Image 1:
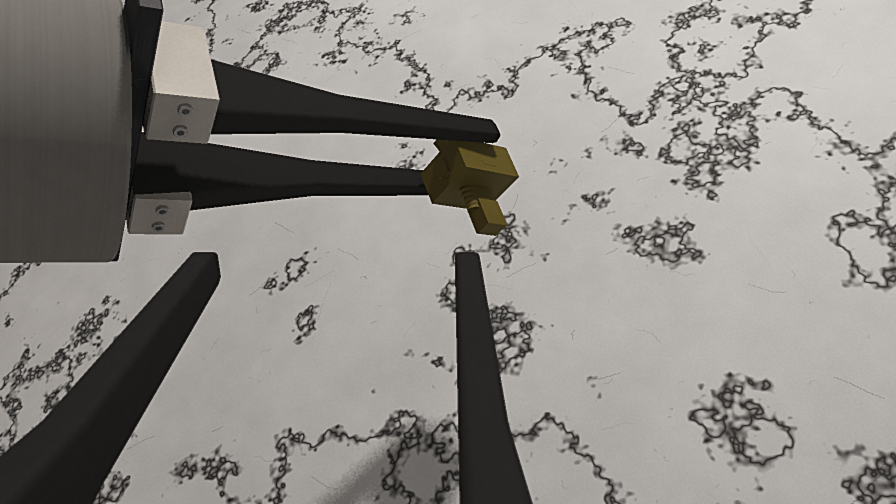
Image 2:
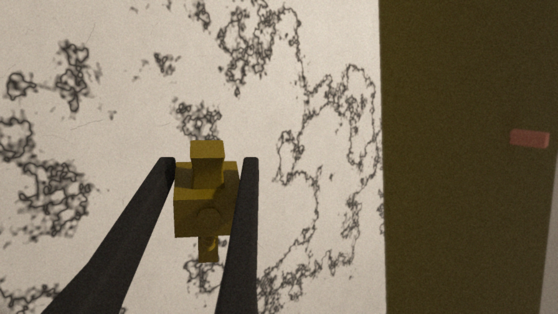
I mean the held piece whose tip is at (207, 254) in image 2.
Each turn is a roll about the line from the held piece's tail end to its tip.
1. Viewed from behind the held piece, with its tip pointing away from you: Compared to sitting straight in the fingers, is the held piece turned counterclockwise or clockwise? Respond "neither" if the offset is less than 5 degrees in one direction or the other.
Counterclockwise
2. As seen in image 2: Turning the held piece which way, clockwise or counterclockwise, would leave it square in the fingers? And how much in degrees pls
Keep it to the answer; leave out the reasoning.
Clockwise, 9 degrees
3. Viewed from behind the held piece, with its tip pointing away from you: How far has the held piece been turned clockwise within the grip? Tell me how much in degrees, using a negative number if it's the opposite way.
-9
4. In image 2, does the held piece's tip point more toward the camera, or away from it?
Away
